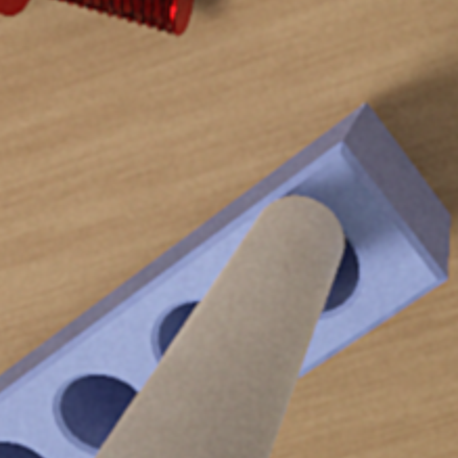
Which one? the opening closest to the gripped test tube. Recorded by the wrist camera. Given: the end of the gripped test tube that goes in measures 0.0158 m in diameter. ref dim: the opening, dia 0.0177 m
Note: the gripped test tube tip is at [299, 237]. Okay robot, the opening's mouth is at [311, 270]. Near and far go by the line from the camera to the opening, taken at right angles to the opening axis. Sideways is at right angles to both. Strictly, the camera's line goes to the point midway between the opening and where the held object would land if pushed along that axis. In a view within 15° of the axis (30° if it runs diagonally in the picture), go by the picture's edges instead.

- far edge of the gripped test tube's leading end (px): [283, 269]
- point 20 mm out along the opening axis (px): [290, 314]
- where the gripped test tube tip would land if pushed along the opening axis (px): [302, 232]

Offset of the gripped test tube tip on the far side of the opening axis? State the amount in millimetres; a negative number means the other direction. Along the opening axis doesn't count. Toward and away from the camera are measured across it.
-5.8

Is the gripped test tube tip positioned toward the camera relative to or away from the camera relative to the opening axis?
toward

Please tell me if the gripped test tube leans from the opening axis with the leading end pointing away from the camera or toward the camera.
toward

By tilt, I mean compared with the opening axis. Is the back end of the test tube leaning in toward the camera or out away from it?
away
